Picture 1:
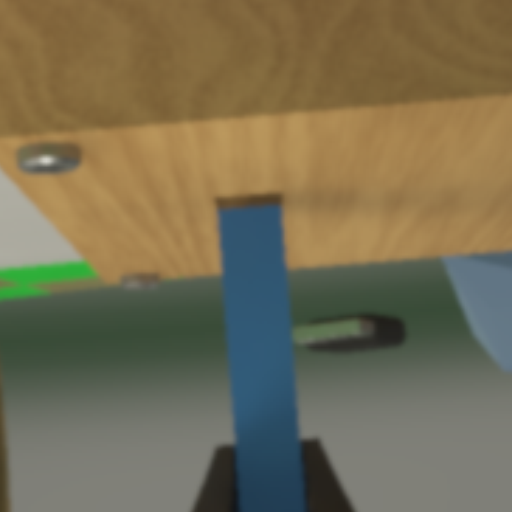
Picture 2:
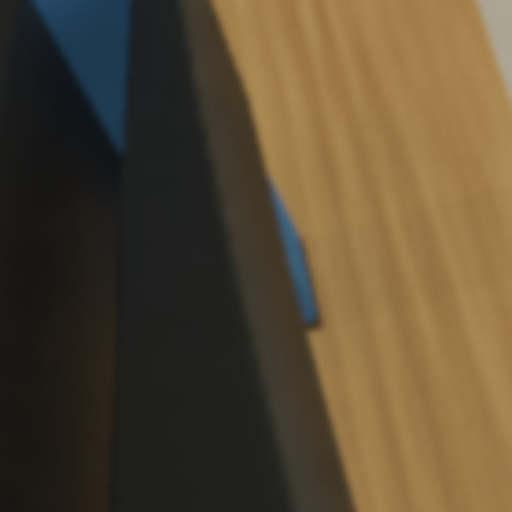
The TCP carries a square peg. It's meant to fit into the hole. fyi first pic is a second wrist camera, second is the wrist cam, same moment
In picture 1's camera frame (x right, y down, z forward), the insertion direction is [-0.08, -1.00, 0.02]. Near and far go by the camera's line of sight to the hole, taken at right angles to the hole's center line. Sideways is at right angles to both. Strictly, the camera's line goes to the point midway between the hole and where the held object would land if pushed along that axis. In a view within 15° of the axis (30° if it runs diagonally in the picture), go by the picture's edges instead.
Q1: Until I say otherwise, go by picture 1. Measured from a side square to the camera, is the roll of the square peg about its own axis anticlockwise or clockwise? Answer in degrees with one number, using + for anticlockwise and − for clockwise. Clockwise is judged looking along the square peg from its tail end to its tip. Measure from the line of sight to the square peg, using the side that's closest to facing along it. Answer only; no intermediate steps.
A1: 0

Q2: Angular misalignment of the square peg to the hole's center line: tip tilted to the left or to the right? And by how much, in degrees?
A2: 0 degrees
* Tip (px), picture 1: (250, 213)
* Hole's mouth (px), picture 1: (249, 201)
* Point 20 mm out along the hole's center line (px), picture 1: (263, 381)
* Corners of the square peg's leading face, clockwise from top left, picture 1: (217, 209), (281, 204), (281, 216), (219, 221)
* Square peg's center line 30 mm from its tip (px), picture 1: (270, 483)
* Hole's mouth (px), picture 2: (267, 294)
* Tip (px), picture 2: (263, 288)
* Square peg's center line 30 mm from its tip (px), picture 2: (149, 71)
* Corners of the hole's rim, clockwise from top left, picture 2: (214, 263), (303, 237), (323, 327), (230, 354)
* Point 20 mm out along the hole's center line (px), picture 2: (195, 157)
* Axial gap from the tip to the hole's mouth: 1.3 mm
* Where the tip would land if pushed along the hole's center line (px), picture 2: (268, 296)
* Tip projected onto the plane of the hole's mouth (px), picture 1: (249, 201)
